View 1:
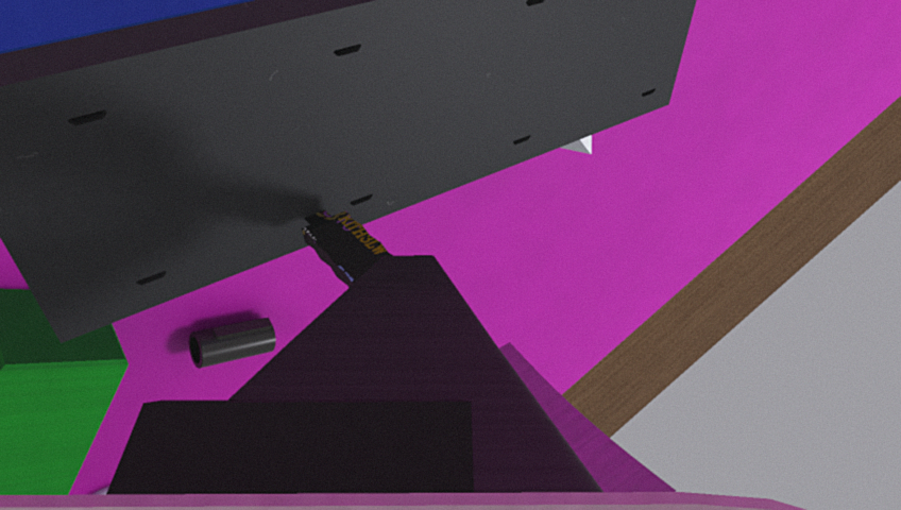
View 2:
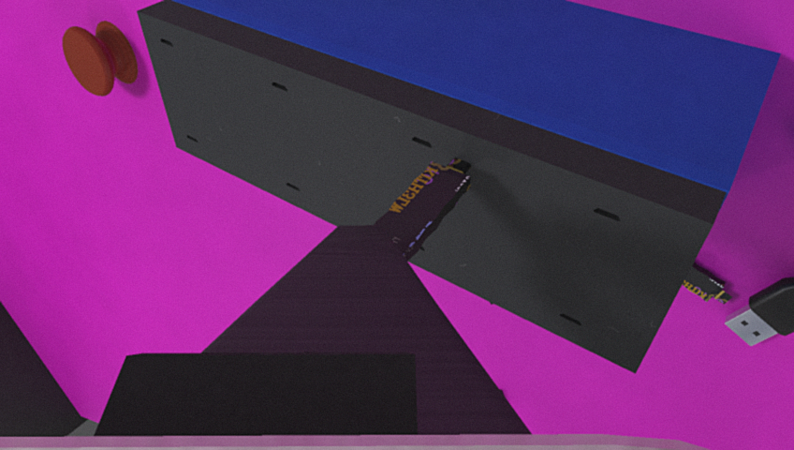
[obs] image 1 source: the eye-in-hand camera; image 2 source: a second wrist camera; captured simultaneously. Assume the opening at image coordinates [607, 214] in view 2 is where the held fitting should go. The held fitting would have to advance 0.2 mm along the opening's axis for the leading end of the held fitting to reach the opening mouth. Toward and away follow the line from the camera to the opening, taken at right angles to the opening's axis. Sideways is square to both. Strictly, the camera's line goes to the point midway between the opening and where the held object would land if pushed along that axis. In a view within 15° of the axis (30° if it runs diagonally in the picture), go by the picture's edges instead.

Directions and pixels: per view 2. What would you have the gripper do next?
Tilt the held fitting's tail end 6° towards the camera, pivoting on its tip. Move the held fitting 29.2 mm right and 11.8 mm towards the camera. Then guide it straight in.
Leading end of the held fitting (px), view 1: (314, 215)
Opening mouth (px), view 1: (151, 278)
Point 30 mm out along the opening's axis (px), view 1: (209, 395)
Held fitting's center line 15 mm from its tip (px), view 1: (350, 251)
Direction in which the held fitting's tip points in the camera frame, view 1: [-0.57, -0.47, 0.68]
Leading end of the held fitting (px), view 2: (462, 161)
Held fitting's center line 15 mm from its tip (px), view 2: (424, 204)
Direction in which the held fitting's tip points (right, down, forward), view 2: [0.56, -0.63, 0.54]
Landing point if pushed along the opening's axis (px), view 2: (462, 160)
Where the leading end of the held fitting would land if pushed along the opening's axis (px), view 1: (314, 214)
